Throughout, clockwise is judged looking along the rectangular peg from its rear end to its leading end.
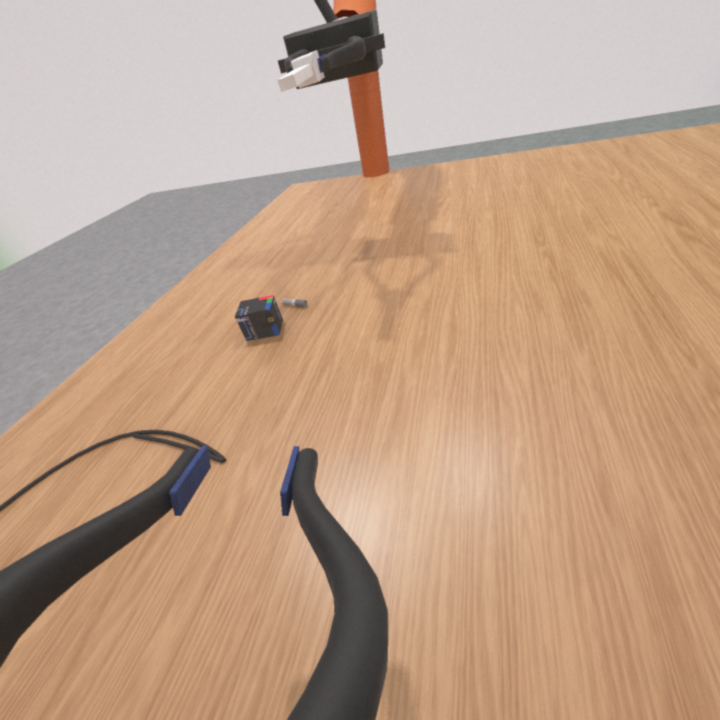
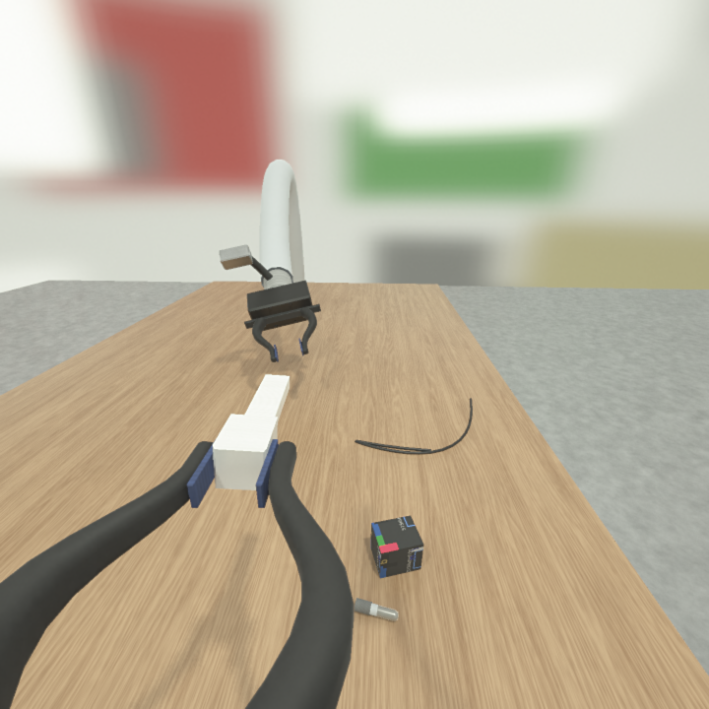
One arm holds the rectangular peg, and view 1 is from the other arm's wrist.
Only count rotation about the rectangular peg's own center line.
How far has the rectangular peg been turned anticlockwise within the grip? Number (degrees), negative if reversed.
-5
